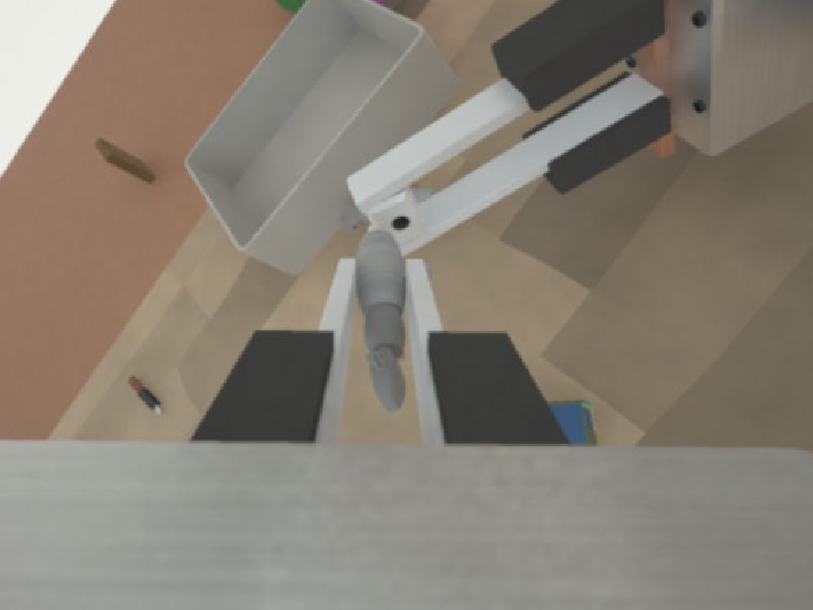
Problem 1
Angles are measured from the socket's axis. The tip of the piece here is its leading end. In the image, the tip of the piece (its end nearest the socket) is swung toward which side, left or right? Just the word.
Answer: right
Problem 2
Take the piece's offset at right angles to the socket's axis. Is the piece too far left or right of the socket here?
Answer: left
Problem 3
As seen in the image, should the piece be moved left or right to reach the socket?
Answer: Right
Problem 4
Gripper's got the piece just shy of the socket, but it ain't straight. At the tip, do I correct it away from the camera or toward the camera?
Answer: Toward
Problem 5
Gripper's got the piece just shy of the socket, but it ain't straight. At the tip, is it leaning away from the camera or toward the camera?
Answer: Away
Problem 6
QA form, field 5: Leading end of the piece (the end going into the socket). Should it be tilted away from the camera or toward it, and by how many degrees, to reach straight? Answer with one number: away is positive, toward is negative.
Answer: -2.5°
